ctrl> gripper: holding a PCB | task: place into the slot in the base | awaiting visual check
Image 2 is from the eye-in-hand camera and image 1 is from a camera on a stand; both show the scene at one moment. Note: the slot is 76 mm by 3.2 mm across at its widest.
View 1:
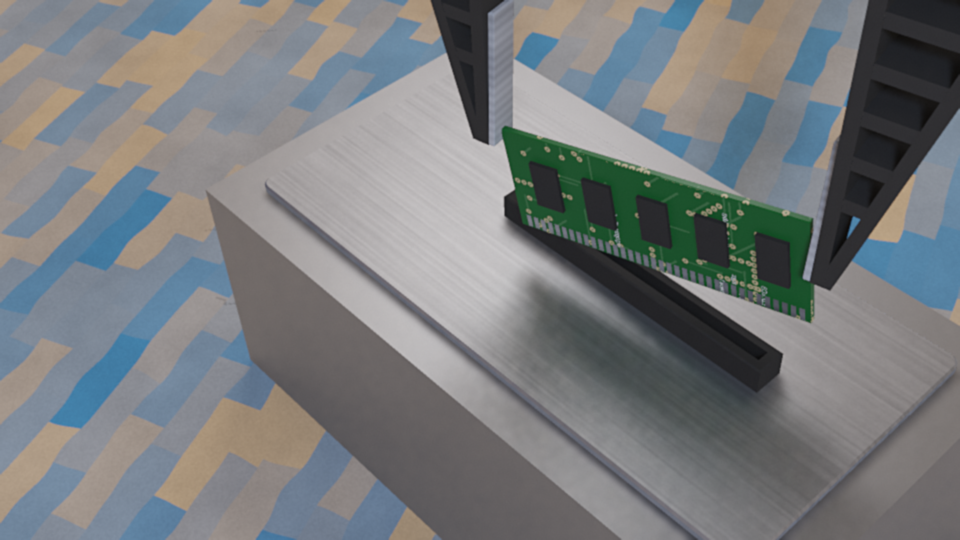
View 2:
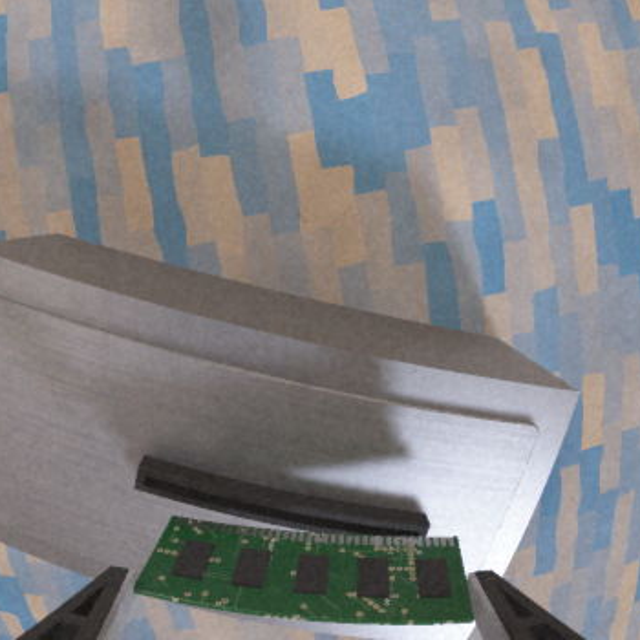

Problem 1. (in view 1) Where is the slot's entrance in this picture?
[633, 268]

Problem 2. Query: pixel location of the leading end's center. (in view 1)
[659, 268]

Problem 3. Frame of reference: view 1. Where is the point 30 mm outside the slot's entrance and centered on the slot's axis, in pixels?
[639, 171]

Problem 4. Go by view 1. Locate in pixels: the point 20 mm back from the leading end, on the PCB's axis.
[650, 205]

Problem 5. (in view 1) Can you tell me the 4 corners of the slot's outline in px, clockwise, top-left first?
[517, 195], [526, 189], [767, 352], [758, 359]

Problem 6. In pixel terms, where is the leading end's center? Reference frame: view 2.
[313, 534]

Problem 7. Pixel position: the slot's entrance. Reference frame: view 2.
[284, 515]

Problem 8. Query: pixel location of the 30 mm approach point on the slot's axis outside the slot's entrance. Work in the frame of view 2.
[281, 585]

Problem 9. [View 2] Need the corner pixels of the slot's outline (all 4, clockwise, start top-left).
[145, 475], [419, 531], [416, 540], [143, 485]

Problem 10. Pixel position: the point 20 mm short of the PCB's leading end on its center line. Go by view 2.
[304, 587]

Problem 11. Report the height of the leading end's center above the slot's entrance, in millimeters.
6

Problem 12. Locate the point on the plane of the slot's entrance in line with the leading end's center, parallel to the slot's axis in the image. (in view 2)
[312, 522]

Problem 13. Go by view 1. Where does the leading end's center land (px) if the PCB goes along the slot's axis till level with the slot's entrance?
[657, 286]

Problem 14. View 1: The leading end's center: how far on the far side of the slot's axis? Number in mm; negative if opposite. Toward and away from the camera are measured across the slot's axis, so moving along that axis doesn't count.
-5

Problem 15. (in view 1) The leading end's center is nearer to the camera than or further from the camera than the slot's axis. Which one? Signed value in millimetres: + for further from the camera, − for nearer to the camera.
-5

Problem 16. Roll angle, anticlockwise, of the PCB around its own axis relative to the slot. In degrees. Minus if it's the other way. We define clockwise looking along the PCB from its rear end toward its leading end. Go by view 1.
12

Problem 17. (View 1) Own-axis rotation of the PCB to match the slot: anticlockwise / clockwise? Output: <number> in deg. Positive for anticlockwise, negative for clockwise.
-12

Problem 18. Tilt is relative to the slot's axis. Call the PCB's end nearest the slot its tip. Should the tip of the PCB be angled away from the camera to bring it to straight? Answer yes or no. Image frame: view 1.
no

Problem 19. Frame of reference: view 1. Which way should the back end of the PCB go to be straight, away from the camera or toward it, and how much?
Away from the camera, 2 degrees.

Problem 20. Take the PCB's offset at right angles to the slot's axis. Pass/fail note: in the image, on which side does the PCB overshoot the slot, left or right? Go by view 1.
Right

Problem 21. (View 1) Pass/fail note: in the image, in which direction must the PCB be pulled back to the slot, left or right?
Left

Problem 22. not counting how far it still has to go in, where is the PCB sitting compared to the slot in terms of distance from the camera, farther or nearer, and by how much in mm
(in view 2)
farther, 3 mm

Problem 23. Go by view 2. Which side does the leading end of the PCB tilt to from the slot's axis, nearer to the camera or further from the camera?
nearer

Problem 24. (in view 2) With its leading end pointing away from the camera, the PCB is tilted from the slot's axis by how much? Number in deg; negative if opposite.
-5

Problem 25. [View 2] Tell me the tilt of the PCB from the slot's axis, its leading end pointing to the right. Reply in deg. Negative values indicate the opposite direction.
7
